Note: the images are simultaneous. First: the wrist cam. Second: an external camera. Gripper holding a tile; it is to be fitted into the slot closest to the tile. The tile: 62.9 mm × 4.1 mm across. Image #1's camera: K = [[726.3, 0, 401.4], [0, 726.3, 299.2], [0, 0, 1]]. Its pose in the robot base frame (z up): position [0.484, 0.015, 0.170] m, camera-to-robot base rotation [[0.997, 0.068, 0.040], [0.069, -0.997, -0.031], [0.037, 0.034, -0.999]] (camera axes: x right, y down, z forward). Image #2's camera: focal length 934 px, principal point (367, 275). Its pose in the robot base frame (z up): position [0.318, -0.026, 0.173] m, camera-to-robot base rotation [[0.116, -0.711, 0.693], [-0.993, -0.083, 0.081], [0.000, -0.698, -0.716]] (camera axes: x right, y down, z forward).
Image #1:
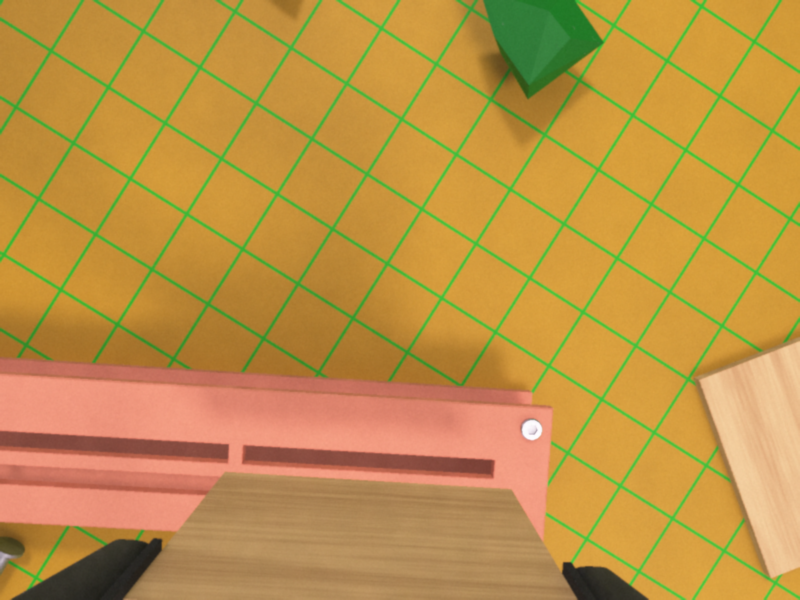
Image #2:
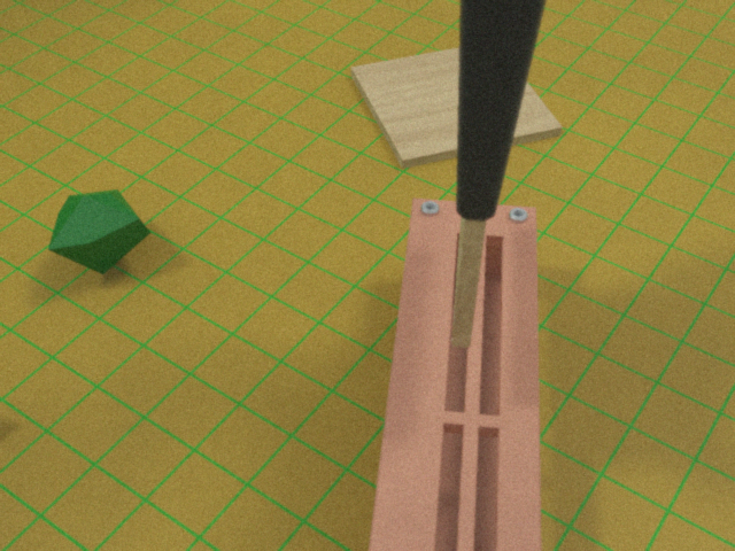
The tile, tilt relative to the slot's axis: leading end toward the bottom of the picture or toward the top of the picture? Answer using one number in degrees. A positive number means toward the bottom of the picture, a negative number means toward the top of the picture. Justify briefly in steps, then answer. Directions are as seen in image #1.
Leading end at (368, 489)
50 mm back along its center line: (361, 587)
If it were straight, that would be at (365, 587)
The difference has a component of 0.7 px toward the bottom of the picture
At about 6.54 px/mm, that's 0.7 / 6.54 = 0.1 mm
Its tail end leans asin(0.1 / 50) = 0° that way
Answer: 0
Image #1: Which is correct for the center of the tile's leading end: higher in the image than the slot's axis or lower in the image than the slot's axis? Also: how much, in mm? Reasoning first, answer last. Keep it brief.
Leading end at (368, 489), slot at (369, 462)
Gap along the axis ≈ 24.0 mm
Pushed straight in, it lands at (369, 461)
Its miss has a component of 0.8 px toward the top of the picture
Scale that way ≈ 3.93 px/mm
Offset = 0.8 / 3.93 = 0.2 mm
Answer: 0.2 mm higher
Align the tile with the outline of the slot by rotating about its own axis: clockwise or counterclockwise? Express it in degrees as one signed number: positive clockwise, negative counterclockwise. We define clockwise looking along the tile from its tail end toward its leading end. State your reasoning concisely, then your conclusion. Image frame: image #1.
Across its leading end, its midline runs from (224, 480) to (510, 497)
Matched to the slot, that would run from (224, 480) to (510, 497)
So it's rolled about 0°
Answer: 0
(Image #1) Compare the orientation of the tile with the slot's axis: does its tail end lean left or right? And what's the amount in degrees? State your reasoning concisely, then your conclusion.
Leading end at (368, 489)
50 mm back along its center line: (361, 587)
If it were straight, that would be at (365, 587)
The difference has a component of 3.8 px left
At about 6.65 px/mm, that's 3.8 / 6.65 = 0.6 mm
Its tail end leans asin(0.6 / 50) = 1° that way, so its leading end points right
Answer: 1° left
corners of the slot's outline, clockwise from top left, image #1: (243, 445), (494, 460), (493, 478), (241, 464)
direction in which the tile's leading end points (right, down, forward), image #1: [-0.03, -0.04, 1.00]
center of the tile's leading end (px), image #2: (466, 249)
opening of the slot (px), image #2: (460, 314)
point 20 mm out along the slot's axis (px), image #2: (466, 261)
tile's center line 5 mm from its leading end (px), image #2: (468, 235)
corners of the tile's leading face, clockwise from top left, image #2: (464, 167), (479, 169), (470, 348), (451, 346)
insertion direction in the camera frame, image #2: [0.00, 0.70, 0.72]
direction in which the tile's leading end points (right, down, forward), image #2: [0.00, 0.69, 0.72]
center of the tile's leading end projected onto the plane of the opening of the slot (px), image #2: (459, 314)
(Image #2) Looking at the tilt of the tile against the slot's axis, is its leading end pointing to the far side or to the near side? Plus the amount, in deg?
1° to the far side
